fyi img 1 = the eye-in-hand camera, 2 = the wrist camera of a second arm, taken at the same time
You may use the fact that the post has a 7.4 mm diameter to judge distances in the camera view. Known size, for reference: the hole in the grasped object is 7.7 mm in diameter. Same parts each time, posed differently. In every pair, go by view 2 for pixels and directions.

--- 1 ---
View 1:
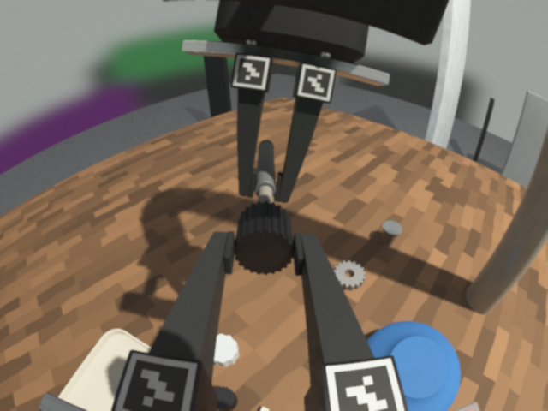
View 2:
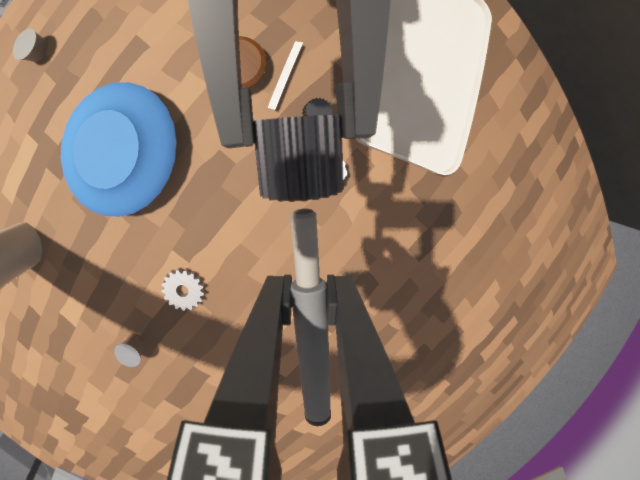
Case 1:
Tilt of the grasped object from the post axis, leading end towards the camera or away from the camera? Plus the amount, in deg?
0°
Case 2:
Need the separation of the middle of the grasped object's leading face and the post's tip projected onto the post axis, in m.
0.0061 m

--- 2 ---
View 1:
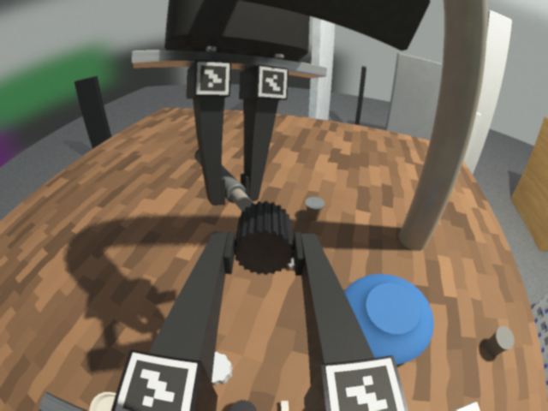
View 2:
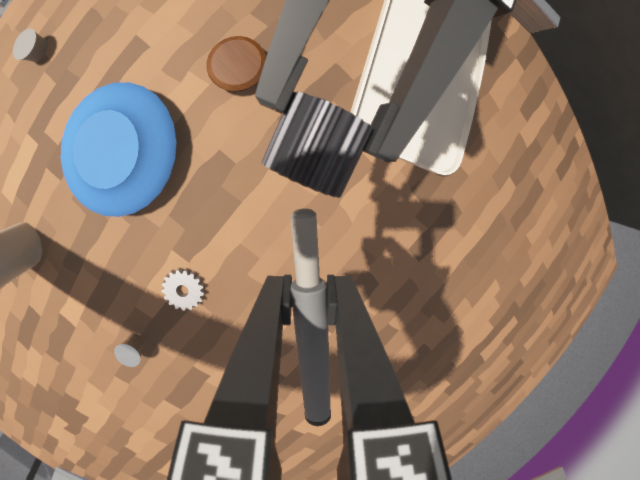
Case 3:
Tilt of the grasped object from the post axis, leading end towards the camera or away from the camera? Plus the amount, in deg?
Towards, 3°
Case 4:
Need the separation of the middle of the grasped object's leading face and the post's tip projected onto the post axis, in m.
0.0097 m

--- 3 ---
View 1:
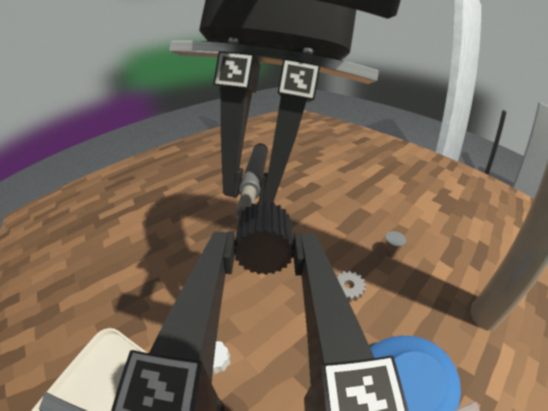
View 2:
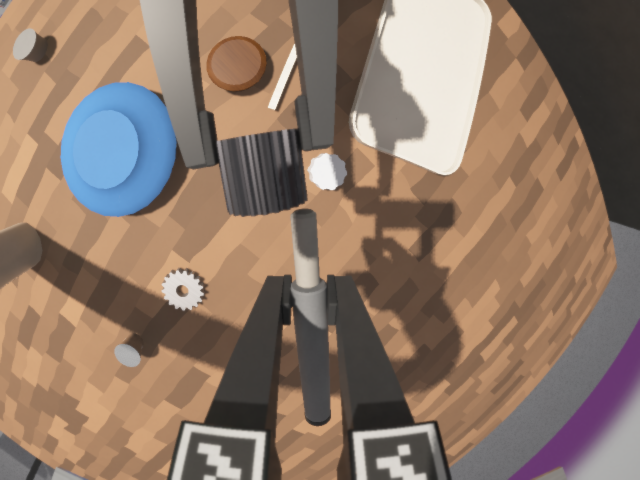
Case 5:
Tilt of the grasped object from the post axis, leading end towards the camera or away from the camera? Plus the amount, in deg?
Towards, 2°
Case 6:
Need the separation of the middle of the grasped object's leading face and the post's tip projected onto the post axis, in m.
0.0024 m

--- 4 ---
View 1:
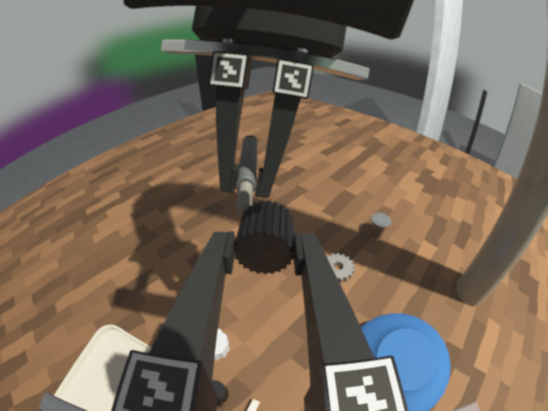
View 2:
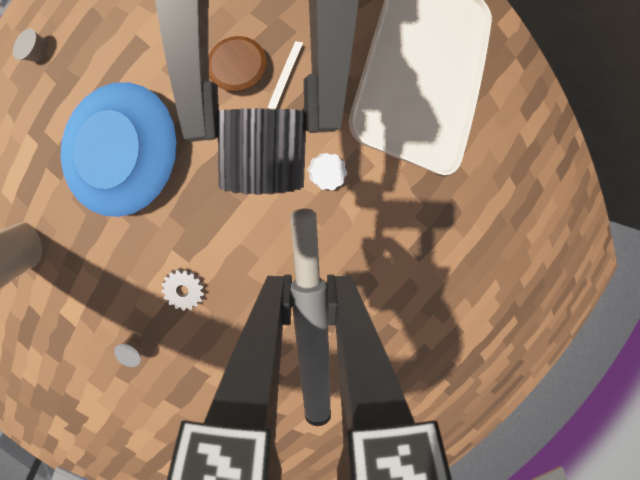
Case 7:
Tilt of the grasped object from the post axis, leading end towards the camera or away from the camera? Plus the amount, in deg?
Towards, 1°
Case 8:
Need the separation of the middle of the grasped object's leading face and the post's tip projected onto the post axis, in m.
0.0087 m

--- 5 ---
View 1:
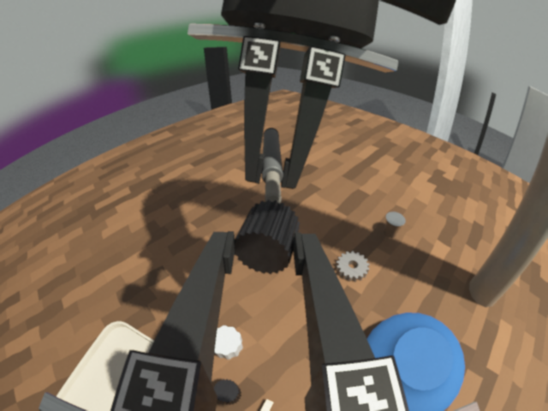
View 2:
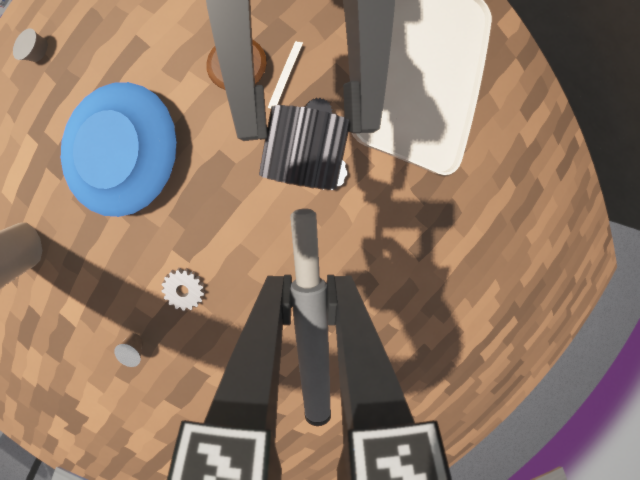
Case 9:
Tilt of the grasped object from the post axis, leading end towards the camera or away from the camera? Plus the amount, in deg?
Towards, 5°
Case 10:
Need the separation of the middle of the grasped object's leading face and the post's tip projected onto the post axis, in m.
0.0076 m
